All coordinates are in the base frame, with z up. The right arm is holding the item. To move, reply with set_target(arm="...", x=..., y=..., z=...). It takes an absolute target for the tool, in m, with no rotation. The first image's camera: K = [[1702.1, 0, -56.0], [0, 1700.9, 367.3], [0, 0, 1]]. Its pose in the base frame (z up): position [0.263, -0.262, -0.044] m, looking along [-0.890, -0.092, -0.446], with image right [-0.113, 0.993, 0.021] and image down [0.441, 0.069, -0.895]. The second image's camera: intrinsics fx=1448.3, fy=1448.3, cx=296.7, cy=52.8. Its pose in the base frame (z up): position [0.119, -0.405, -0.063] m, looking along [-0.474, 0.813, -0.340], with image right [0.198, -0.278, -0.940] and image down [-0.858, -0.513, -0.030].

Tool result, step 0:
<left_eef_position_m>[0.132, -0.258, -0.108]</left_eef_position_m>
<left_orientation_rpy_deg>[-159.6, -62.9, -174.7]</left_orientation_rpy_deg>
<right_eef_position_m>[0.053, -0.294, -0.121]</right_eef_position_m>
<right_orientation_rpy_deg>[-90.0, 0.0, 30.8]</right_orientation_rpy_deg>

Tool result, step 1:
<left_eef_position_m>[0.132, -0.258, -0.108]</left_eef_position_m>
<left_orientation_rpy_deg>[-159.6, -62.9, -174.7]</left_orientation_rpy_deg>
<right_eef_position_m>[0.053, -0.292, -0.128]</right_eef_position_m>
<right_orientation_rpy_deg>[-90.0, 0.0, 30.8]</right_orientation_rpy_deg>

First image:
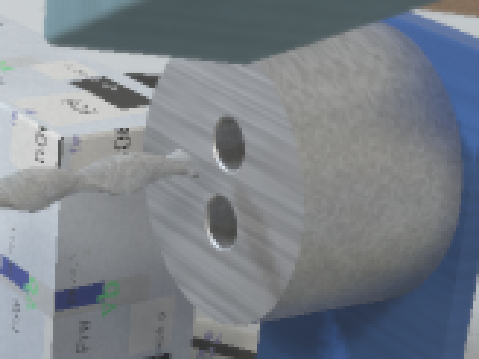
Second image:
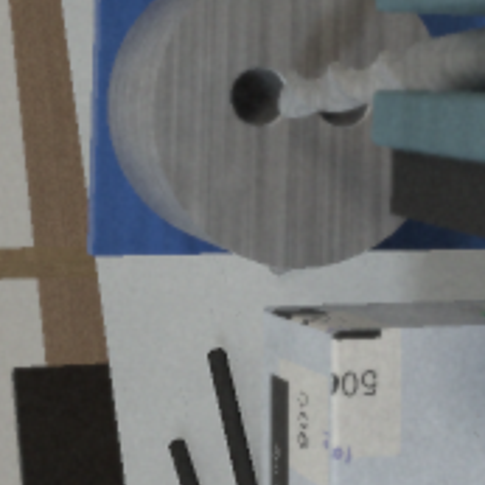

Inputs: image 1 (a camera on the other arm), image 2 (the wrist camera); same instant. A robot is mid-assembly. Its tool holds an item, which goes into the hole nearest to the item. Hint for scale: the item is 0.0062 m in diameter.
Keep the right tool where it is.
set_target(arm="right", x=0.053, y=-0.292, z=-0.128)
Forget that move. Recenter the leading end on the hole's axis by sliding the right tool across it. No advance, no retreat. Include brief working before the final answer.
Now at [0.053, -0.292, -0.128]
Move by [0.000, 0.000, 0.002]
x: 0.053 + 0.000 = 0.053
y: -0.292 + 0.000 = -0.292
z: -0.128 + 0.002 = -0.126
So: set_target(arm="right", x=0.053, y=-0.292, z=-0.126)
